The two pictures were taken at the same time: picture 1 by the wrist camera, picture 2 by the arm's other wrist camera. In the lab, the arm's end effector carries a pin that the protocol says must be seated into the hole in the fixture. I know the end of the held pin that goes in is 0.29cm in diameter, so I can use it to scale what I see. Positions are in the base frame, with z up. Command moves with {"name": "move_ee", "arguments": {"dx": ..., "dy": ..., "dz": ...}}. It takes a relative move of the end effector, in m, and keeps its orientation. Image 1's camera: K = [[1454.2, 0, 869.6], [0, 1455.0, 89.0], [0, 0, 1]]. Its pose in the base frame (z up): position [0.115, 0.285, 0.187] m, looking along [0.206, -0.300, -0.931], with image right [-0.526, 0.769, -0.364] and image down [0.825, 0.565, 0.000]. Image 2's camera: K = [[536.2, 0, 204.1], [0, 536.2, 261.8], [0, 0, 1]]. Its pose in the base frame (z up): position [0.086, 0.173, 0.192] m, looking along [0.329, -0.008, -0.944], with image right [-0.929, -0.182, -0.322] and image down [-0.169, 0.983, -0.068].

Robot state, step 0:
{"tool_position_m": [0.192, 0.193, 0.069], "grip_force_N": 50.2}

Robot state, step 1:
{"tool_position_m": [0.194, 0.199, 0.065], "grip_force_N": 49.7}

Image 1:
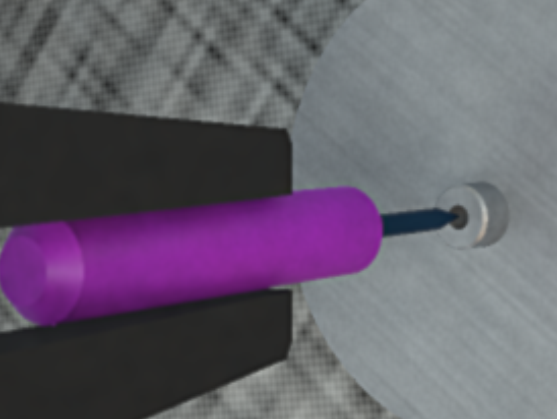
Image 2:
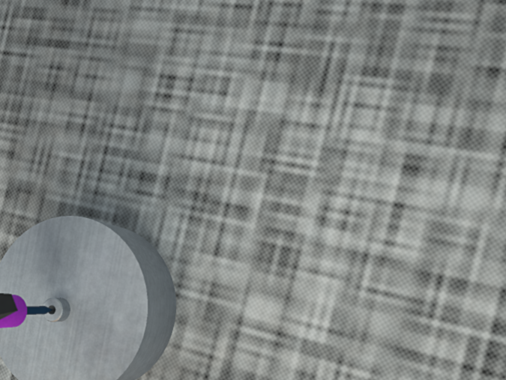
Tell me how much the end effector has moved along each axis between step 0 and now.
[0.002, 0.006, -0.004]
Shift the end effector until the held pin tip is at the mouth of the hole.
{"name": "move_ee", "arguments": {"dx": 0.000, "dy": 0.000, "dz": 0.000}}
